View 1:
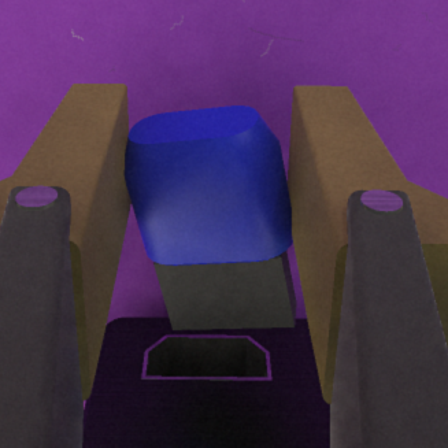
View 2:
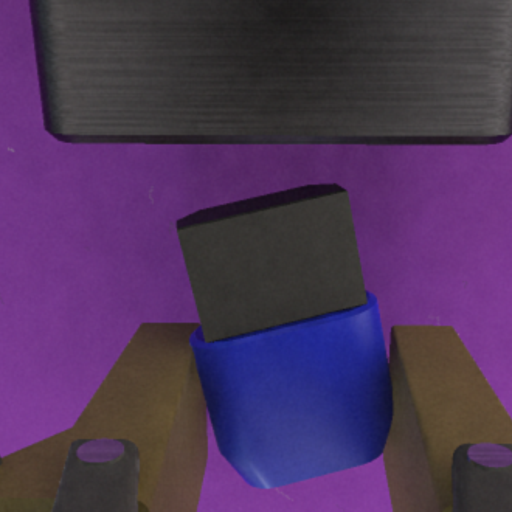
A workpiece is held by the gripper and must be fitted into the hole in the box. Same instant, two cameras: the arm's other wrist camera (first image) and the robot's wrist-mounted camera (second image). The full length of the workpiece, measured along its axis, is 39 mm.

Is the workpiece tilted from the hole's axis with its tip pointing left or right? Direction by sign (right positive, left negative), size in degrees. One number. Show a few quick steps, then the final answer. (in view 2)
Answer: Tip at (258, 202)
30 mm back along its center line: (302, 405)
If it were straight, that would be at (261, 403)
The difference has a component of 40.9 px right
At about 6.85 px/mm, that's 40.9 / 6.85 = 6.0 mm
Its rear end leans asin(6.0 / 30) = 12° that way, so its tip points left
Final answer: -12
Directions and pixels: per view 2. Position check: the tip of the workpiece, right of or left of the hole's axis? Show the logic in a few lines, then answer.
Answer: Tip at (258, 202), hole at (299, 108)
Gap along the axis ≈ 11.9 mm
Pushed straight in, it lands at (256, 109)
Its miss has a component of 43.2 px left
Scale that way ≈ 7.93 px/mm
Offset = 43.2 / 7.93 = 5.4 mm
Final answer: Left
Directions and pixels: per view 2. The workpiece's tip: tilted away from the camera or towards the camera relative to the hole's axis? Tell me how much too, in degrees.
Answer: 3° away
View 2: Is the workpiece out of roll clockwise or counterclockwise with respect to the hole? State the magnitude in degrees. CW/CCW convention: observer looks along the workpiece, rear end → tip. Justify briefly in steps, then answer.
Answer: Across its tip, its midline runs from (175, 221) to (339, 183)
Matched to the hole, that would run from (176, 218) to (341, 186)
So it's rolled about 10° clockwise
Final answer: 10° clockwise
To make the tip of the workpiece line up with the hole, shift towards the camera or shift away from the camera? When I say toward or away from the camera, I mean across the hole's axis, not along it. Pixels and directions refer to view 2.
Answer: Away
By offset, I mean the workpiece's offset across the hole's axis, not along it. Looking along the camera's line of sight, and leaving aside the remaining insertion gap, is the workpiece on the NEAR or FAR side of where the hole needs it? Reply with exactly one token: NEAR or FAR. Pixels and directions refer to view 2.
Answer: NEAR
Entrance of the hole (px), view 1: (206, 356)
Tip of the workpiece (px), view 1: (236, 309)
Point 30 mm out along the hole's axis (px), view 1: (207, 222)
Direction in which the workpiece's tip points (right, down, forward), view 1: [0.20, 0.89, 0.42]
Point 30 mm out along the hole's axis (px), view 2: (298, 326)
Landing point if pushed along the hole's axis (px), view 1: (235, 360)
